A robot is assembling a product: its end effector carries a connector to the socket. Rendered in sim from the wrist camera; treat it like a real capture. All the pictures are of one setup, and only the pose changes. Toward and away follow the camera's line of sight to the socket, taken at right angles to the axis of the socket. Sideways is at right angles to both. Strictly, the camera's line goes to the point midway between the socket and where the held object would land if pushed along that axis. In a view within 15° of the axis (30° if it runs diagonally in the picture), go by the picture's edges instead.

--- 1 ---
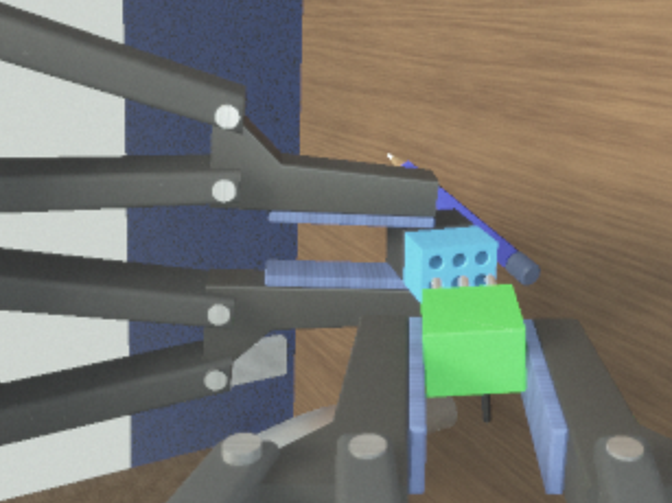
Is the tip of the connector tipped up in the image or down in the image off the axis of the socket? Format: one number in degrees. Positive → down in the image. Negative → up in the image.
-13
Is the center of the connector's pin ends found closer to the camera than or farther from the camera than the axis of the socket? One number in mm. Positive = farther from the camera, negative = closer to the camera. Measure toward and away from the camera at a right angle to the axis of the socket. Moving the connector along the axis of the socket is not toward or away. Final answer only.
-3.3
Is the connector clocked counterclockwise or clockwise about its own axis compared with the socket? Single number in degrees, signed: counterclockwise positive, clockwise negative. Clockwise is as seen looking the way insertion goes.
5
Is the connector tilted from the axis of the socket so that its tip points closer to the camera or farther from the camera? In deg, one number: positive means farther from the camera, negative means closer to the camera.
13
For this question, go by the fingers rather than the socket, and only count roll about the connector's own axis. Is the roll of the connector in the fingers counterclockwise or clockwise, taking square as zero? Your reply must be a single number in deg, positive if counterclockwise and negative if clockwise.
5
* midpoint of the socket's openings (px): (459, 272)
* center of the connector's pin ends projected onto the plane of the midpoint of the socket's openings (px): (441, 270)

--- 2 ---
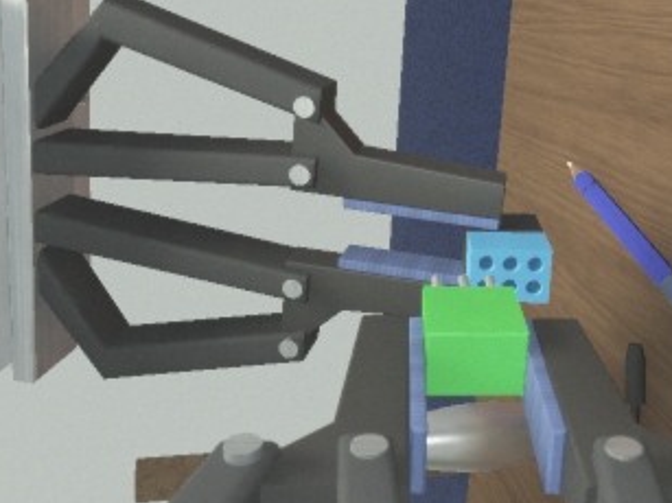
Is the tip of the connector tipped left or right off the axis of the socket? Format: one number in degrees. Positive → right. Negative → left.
-1
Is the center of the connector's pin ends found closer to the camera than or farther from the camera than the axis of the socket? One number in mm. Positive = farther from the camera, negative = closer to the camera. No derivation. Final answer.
-4.2
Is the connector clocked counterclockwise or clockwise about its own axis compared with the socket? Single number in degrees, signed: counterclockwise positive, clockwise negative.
0
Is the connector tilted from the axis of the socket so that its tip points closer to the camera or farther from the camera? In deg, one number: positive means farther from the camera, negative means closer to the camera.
-1
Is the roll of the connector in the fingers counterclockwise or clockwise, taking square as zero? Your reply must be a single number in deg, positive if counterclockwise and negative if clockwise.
0
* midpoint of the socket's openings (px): (510, 276)
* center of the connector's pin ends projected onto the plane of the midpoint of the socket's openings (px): (459, 268)

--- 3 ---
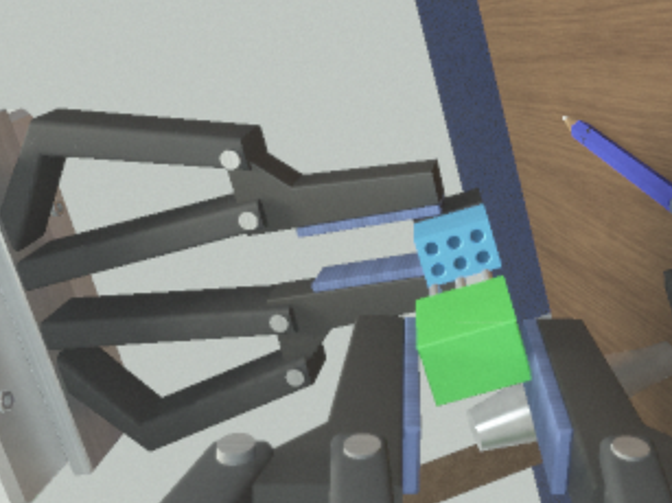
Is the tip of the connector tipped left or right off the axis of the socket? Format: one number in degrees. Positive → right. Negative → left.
0
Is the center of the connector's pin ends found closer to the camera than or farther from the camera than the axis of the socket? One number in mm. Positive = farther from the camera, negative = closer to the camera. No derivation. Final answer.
-0.4
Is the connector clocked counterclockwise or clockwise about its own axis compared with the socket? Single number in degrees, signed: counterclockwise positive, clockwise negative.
0
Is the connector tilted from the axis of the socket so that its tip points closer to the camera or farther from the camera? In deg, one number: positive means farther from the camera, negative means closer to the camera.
0
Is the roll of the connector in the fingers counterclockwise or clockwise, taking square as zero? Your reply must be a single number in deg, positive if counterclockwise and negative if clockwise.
18
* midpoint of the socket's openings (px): (457, 253)
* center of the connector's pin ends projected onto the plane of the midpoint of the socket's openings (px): (457, 251)

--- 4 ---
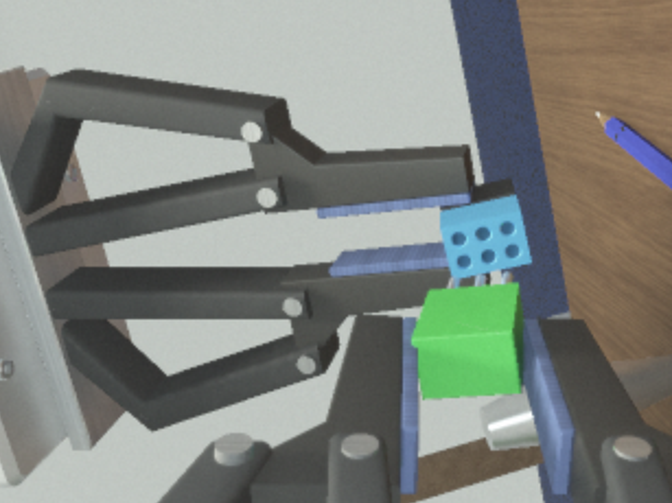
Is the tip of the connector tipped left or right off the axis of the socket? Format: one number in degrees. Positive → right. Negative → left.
8
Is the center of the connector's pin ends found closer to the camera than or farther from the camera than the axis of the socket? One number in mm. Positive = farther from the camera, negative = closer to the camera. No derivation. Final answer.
4.2
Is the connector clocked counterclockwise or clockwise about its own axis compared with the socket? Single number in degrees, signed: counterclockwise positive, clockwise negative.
-4
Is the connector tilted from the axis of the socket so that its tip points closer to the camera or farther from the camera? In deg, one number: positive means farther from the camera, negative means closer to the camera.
-1
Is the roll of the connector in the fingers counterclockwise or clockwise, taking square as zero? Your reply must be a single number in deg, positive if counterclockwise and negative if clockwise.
11
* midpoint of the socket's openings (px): (486, 245)
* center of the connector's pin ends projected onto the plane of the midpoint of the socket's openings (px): (480, 265)

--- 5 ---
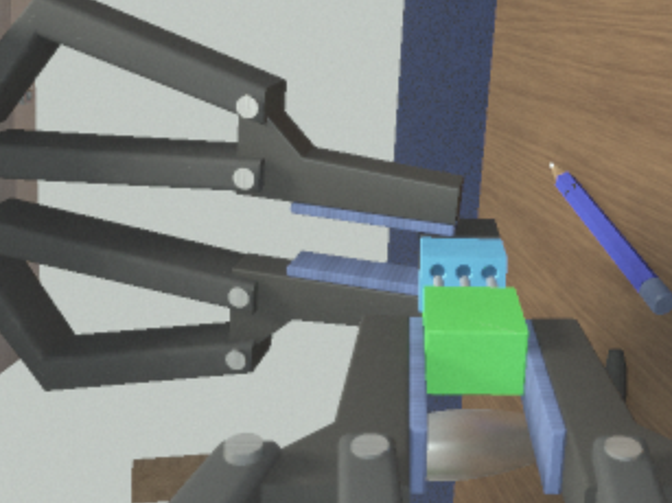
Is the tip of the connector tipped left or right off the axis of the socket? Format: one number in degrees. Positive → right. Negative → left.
0
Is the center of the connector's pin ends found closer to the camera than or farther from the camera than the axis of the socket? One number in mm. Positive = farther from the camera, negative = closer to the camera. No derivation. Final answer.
0.0
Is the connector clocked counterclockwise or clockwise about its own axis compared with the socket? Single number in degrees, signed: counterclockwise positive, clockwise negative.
0
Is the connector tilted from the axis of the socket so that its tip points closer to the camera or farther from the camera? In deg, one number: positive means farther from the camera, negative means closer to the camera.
0
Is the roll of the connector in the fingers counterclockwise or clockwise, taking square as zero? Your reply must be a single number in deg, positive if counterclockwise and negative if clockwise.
0
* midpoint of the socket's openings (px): (463, 284)
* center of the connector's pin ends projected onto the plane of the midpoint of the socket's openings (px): (463, 284)
